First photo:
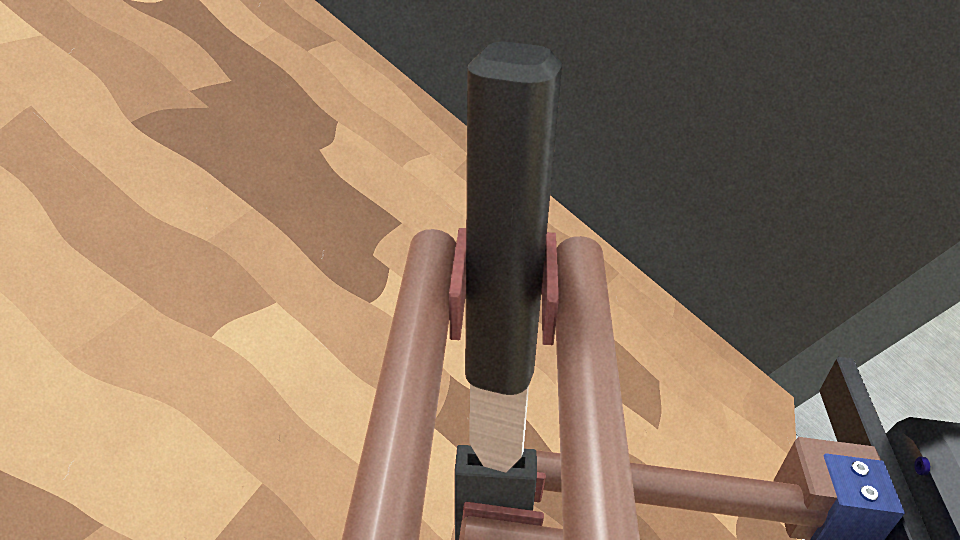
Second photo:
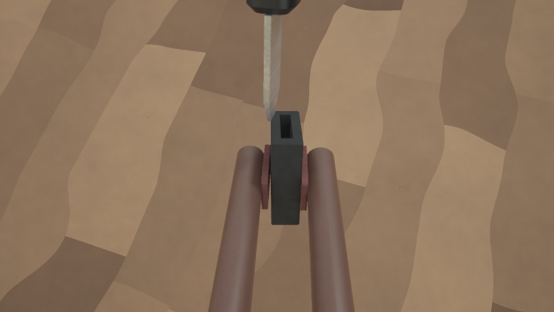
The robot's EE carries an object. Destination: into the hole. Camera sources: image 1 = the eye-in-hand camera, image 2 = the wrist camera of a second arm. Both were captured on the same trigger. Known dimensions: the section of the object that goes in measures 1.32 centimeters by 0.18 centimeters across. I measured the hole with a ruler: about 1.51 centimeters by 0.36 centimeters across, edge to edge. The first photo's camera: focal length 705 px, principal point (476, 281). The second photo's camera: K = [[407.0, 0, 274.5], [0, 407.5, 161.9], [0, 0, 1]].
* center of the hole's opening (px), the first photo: (496, 460)
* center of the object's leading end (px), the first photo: (495, 468)
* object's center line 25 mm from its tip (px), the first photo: (498, 399)
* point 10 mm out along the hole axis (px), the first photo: (497, 436)
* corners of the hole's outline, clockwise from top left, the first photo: (467, 453), (525, 456), (525, 468), (466, 464)
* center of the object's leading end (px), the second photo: (271, 116)
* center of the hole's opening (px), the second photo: (286, 125)
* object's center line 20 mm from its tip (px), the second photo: (272, 53)
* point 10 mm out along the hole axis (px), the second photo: (286, 96)
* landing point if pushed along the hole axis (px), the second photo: (271, 125)
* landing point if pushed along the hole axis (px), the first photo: (494, 475)
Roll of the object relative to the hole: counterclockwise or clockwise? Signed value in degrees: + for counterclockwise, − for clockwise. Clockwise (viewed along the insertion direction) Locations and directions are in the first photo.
-15
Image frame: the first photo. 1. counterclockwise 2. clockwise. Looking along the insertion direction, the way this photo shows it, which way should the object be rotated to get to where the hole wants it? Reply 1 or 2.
1
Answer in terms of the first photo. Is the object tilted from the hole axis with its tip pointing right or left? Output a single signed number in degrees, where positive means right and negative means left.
0
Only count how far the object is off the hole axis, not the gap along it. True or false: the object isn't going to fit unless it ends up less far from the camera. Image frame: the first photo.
False
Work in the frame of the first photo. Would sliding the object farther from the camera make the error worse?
No
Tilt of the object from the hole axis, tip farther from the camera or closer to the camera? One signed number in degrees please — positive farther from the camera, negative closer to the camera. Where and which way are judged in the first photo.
-1
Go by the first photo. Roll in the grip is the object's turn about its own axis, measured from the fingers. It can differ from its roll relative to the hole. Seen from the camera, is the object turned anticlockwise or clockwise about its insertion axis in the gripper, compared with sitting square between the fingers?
Clockwise
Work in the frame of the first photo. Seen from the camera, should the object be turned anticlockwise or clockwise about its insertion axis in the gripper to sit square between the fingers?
Anticlockwise
